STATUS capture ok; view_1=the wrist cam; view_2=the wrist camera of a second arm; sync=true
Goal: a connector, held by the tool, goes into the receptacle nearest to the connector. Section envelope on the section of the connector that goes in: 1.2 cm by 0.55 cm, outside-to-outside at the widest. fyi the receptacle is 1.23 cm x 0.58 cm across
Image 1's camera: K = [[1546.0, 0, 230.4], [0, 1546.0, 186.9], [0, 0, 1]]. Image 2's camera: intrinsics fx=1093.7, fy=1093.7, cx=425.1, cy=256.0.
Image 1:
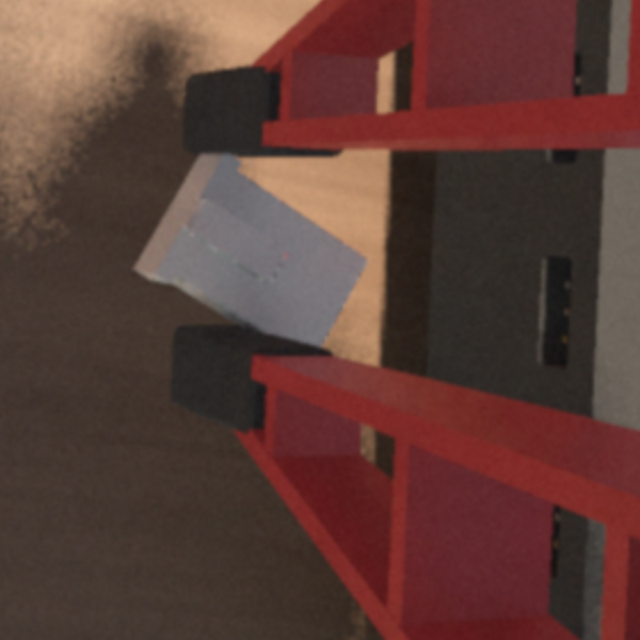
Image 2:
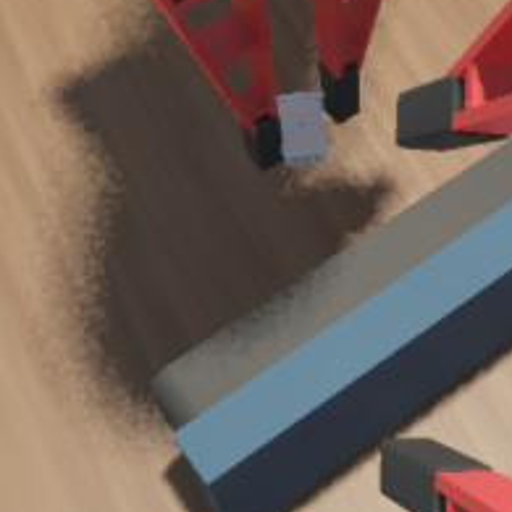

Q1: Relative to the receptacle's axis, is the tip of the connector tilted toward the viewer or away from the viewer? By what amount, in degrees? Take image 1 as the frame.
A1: 4 deg away
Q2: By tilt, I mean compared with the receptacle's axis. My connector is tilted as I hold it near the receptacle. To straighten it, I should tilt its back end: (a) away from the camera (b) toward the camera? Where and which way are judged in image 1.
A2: a
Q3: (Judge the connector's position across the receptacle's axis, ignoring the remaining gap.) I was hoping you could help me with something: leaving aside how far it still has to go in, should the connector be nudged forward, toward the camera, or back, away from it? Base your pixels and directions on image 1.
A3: back
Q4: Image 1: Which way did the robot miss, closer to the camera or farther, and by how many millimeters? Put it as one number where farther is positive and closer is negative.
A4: -4 mm
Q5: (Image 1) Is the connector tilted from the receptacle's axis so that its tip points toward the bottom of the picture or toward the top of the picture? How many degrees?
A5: 29 deg down
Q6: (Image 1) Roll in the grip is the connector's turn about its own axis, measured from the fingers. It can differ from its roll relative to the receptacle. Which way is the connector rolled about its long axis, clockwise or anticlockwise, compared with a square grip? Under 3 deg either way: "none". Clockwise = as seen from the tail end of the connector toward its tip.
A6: none
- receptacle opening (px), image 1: [554, 312]
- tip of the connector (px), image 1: [329, 309]
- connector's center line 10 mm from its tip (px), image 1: [252, 258]
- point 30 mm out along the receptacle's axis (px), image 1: [305, 307]
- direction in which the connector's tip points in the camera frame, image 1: [0.78, 0.52, 0.34]
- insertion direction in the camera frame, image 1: [0.93, 0.04, 0.36]
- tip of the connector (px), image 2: [306, 159]
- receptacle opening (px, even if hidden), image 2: [372, 245]
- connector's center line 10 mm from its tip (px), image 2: [302, 127]
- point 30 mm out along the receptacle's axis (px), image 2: [305, 167]
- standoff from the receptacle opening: 29 mm
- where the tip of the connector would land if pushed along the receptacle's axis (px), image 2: [373, 236]
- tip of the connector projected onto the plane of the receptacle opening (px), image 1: [578, 313]
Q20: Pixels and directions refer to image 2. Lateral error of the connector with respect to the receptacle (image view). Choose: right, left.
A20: Right
